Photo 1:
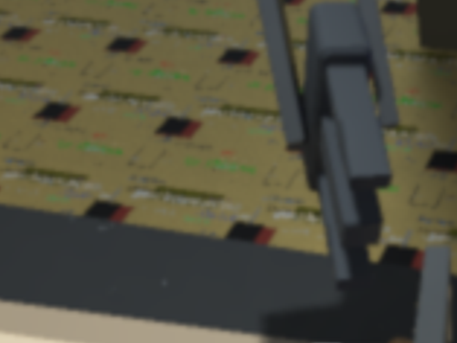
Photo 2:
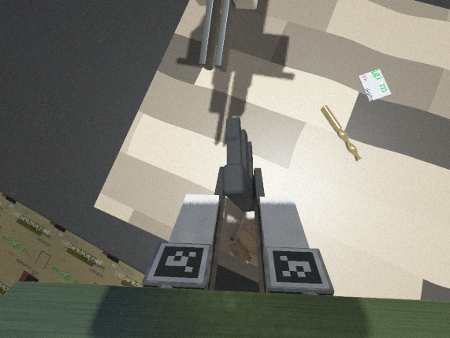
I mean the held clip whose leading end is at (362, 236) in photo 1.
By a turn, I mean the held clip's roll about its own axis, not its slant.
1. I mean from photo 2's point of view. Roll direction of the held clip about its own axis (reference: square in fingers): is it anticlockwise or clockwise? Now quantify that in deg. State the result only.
15° anticlockwise
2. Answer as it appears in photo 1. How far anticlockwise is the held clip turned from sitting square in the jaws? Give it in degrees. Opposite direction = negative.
-15
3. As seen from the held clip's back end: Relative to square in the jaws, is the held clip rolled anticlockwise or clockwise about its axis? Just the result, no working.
Anticlockwise
